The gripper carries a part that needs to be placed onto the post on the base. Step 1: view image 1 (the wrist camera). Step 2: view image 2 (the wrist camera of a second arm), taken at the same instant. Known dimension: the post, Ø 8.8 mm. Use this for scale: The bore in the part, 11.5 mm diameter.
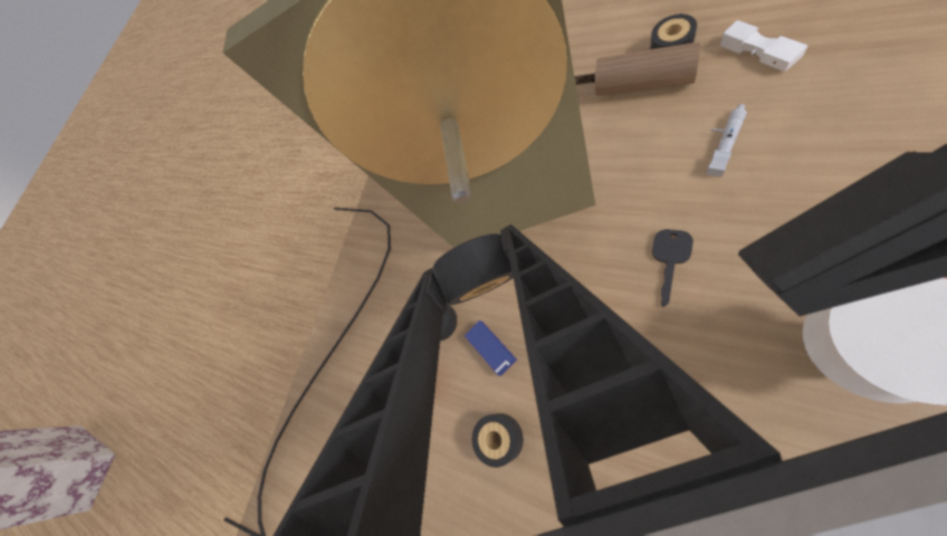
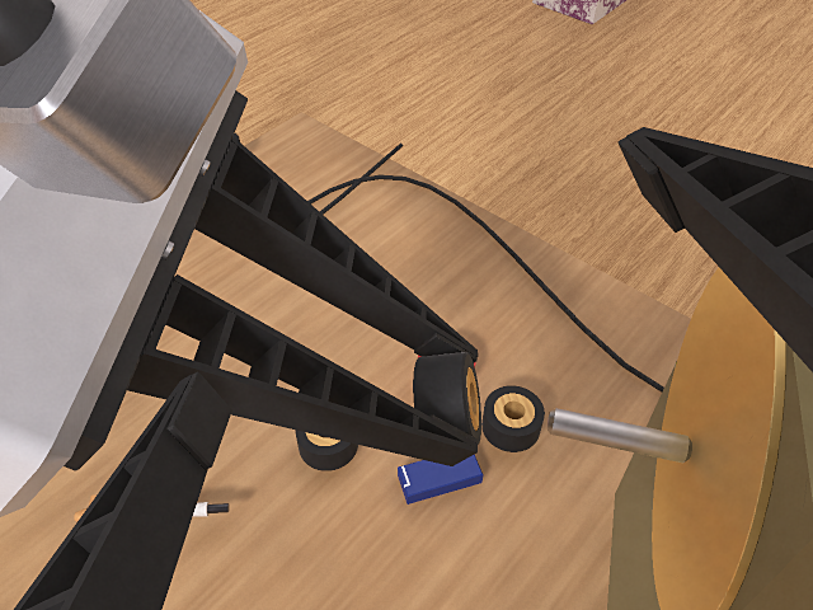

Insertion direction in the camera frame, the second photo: [0.97, 0.19, -0.16]
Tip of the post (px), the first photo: (462, 199)
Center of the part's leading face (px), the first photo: (467, 251)
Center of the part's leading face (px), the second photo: (473, 398)
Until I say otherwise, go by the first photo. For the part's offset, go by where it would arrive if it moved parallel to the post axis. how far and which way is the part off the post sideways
1.8 mm left
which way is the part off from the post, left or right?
left
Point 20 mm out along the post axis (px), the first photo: (469, 239)
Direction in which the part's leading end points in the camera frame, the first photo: [-0.42, -0.89, 0.20]
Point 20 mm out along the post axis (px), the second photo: (487, 407)
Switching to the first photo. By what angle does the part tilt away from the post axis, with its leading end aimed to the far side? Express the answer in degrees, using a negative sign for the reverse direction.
-11
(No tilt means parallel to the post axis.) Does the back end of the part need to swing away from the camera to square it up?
No
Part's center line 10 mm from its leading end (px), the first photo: (477, 273)
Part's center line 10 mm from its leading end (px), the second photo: (443, 401)
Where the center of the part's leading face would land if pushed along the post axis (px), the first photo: (458, 200)
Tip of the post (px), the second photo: (548, 420)
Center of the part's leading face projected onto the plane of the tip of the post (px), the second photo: (549, 415)
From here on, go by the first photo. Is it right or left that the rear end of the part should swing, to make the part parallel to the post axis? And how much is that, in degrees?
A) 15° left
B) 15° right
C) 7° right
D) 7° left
A
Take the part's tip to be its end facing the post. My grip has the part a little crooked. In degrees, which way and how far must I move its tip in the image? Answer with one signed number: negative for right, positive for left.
-15°
